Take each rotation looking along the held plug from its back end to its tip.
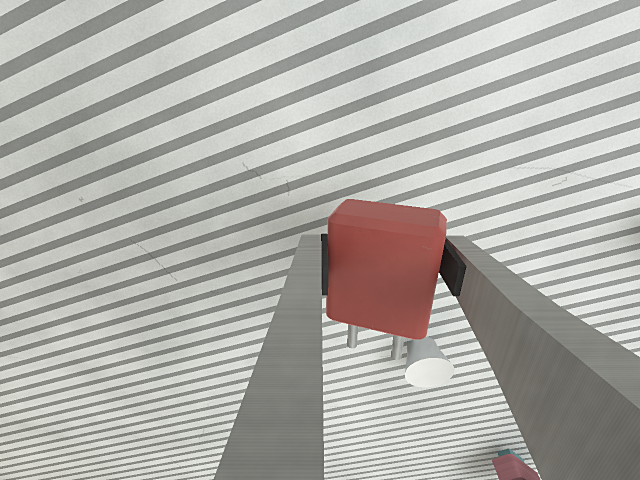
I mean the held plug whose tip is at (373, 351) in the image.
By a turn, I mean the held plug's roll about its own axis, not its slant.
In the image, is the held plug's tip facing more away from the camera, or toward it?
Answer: Away
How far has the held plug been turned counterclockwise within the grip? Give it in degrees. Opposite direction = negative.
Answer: -19
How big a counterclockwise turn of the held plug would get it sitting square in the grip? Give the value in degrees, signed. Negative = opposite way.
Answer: 19
